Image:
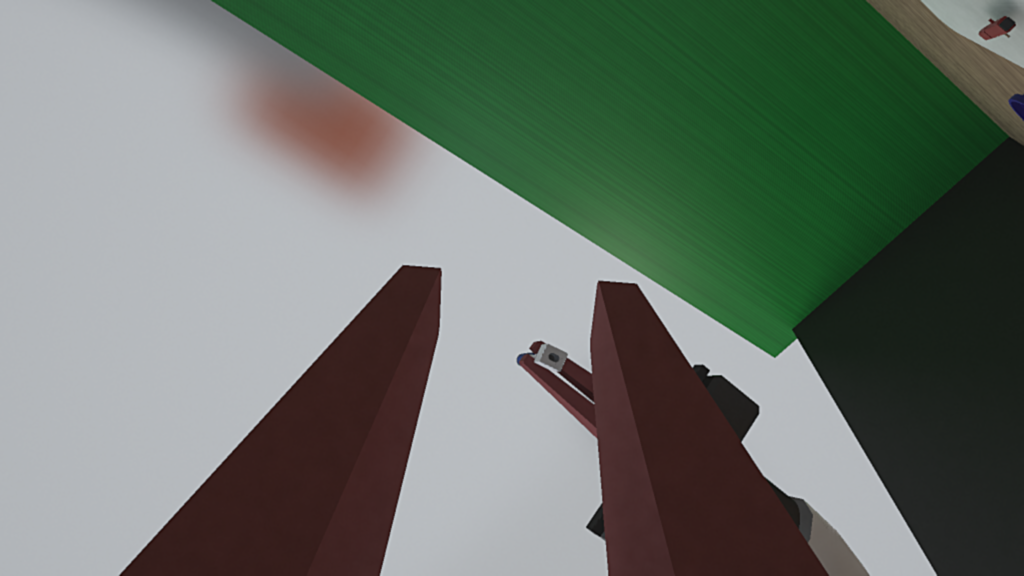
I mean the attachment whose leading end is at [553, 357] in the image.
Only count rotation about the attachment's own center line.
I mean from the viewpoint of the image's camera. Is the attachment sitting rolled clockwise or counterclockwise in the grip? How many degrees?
12° counterclockwise

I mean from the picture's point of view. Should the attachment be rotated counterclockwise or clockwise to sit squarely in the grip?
clockwise
